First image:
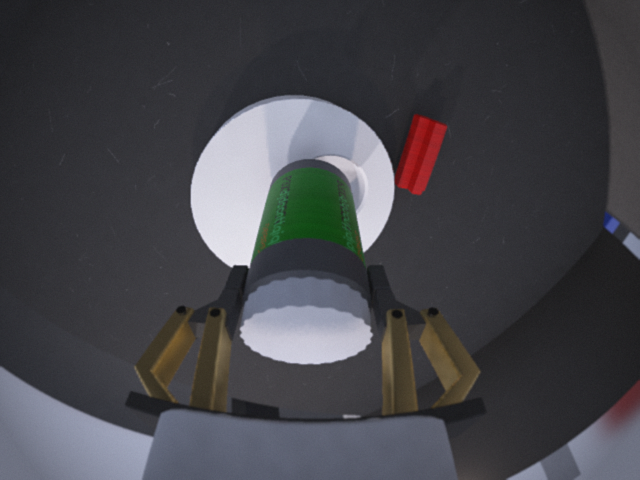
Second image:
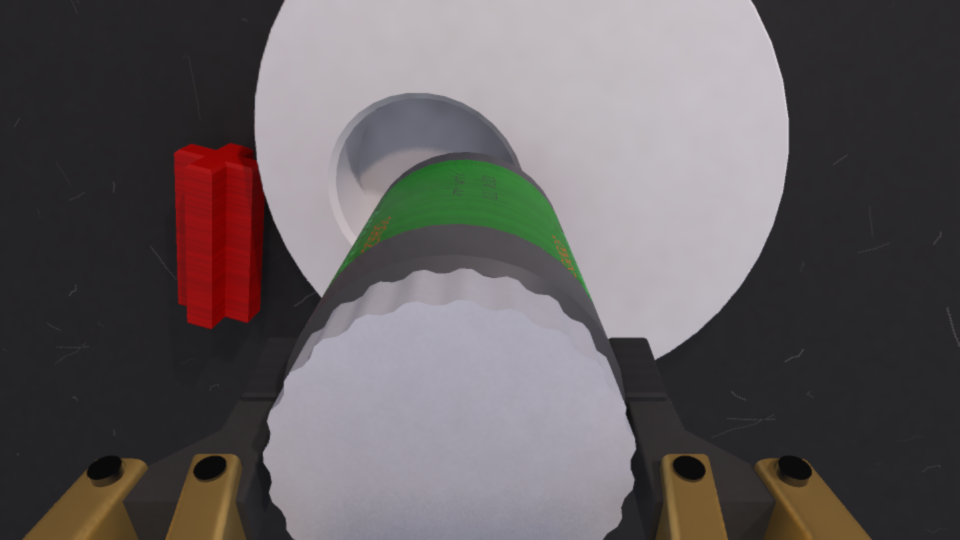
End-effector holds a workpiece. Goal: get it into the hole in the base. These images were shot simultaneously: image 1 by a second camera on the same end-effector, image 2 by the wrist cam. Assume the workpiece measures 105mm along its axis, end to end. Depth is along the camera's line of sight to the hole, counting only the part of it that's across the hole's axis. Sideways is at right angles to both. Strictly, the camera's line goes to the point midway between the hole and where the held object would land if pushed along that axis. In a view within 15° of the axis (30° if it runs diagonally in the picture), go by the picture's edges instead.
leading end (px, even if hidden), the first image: (310, 194)
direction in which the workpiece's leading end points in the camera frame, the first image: [0.00, -0.67, 0.74]
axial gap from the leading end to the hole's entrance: 15.9 mm
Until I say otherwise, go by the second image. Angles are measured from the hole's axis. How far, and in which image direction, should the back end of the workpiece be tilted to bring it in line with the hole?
5° to the left
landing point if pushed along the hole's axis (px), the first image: (307, 185)
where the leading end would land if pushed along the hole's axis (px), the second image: (475, 225)
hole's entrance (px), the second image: (424, 196)
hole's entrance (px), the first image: (328, 194)
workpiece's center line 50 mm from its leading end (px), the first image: (308, 246)
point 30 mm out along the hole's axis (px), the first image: (337, 214)
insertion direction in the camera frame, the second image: [0.18, -0.44, 0.88]
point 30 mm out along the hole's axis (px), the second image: (397, 233)
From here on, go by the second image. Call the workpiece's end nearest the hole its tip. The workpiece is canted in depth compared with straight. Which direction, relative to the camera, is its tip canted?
Away from the camera
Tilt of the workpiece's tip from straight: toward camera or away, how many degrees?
Away, 11°
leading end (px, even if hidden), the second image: (465, 245)
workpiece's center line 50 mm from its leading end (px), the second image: (460, 314)
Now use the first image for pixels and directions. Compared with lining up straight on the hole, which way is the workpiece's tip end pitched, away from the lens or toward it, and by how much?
Toward the lens, 3°
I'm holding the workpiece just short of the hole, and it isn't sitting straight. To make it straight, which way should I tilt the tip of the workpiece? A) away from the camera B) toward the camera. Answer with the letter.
A
